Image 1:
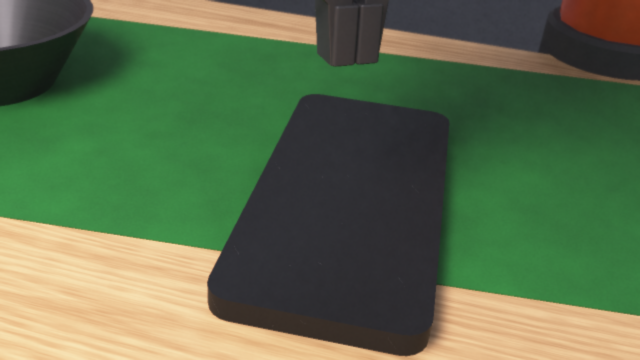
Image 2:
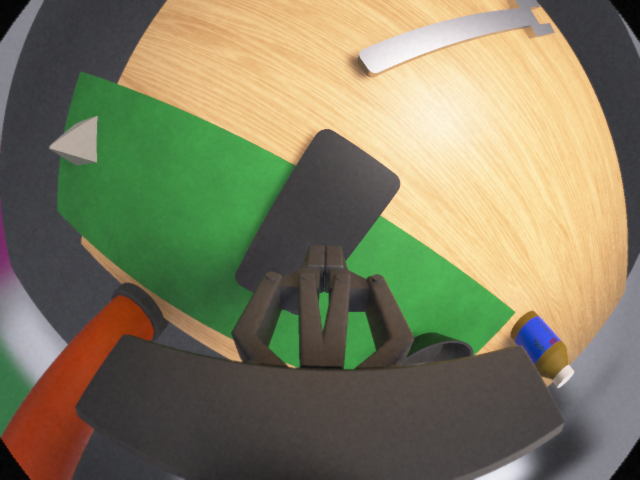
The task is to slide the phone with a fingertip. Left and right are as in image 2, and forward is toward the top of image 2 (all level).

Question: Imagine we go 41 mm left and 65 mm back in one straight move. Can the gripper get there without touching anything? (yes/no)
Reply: yes
